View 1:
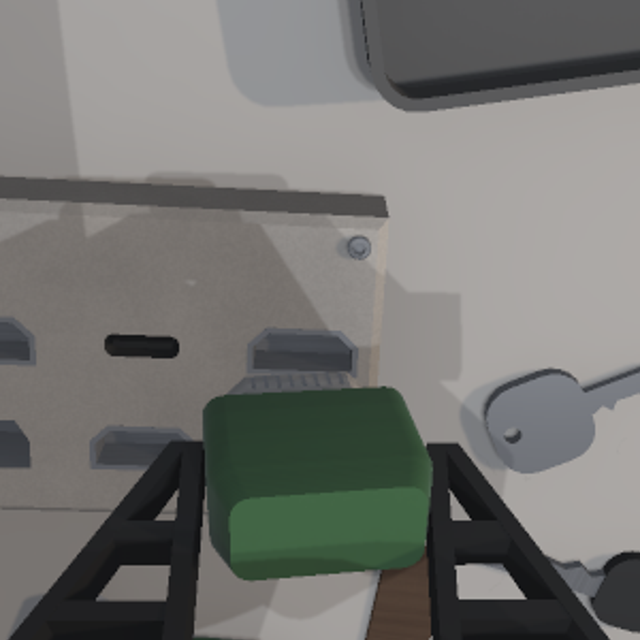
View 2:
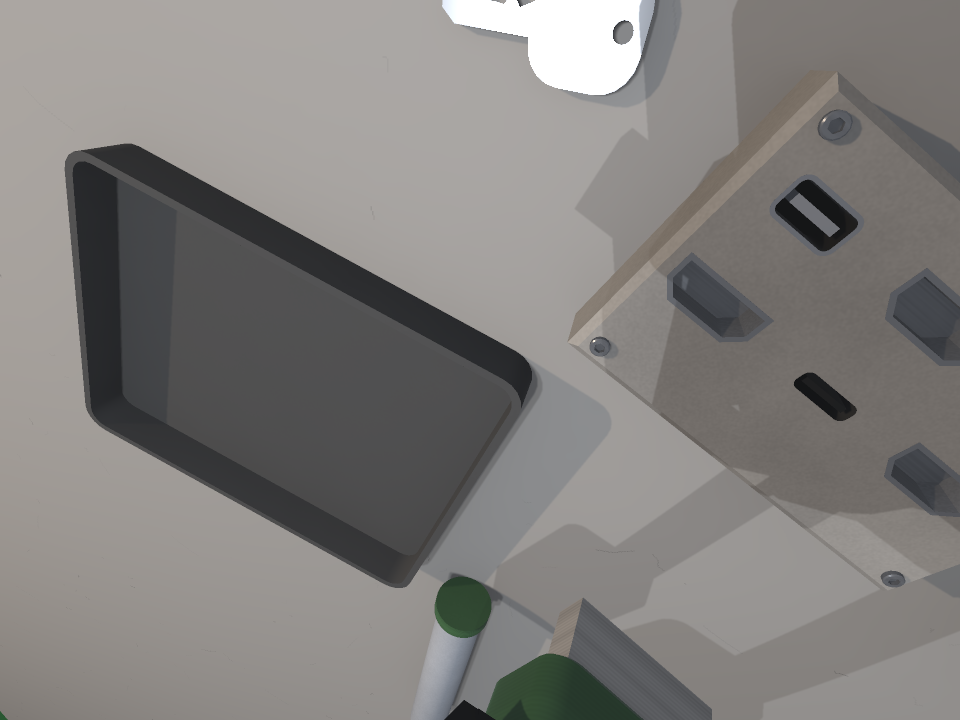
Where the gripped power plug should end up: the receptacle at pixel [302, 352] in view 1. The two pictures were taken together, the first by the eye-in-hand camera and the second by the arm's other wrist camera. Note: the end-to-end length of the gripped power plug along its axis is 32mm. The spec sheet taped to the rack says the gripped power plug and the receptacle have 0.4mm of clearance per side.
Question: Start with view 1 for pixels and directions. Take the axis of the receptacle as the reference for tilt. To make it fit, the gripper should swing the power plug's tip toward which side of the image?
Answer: Right
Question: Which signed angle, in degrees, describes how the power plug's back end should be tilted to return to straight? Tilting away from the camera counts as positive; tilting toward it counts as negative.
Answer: -2°
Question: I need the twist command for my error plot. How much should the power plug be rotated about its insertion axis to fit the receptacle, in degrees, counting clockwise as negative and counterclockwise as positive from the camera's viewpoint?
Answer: -2°
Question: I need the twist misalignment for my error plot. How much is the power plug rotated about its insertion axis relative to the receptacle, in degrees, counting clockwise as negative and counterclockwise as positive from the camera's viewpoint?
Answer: 2°
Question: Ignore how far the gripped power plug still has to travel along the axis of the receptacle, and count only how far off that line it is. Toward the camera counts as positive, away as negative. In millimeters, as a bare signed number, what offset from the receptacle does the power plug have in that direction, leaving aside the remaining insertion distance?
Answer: 22.3
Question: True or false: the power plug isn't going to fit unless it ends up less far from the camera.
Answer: False
